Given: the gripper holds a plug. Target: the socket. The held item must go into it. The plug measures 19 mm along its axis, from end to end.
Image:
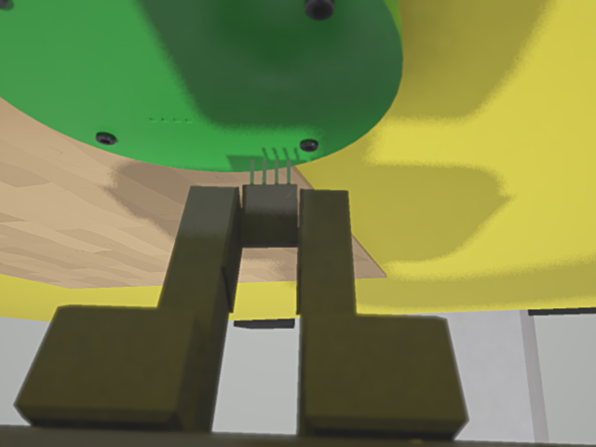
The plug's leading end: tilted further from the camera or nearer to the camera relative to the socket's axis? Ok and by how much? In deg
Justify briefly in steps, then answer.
Leading end at (270, 160)
10 mm back along its center line: (270, 204)
If it were straight, that would be at (268, 205)
The difference has a component of 1.0 px nearer to the camera
At about 1.77 px/mm, that's 1.0 / 1.77 = 0.6 mm
Its back end leans asin(0.6 / 10) = 3° that way, so its leading end points further from the camera
Answer: further, 3°
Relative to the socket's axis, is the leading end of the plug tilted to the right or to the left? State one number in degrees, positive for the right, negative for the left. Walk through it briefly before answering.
Leading end at (270, 160)
10 mm back along its center line: (270, 204)
If it were straight, that would be at (268, 205)
The difference has a component of 1.7 px to the right
At about 4.9 px/mm, that's 1.7 / 4.9 = 0.3 mm
Its back end leans asin(0.3 / 10) = 2° that way, so its leading end points to the left
Answer: -2
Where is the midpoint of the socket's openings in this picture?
(170, 120)
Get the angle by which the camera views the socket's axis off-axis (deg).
61°
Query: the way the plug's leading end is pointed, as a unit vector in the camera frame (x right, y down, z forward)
[-0.01, -0.94, 0.35]
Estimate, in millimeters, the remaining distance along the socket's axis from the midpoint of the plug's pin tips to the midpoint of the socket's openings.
8.6 mm
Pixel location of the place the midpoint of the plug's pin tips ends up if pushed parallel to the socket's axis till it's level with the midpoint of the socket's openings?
(272, 124)
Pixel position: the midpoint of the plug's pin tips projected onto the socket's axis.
(166, 156)
